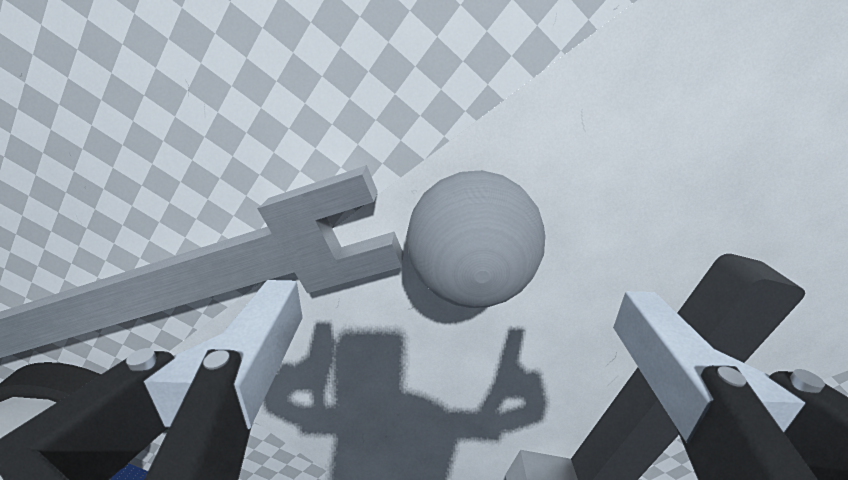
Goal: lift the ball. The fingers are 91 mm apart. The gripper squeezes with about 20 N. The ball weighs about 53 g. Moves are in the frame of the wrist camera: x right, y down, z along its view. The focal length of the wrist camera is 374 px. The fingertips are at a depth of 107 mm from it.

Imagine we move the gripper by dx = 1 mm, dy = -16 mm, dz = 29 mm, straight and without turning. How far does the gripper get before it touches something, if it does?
All the way
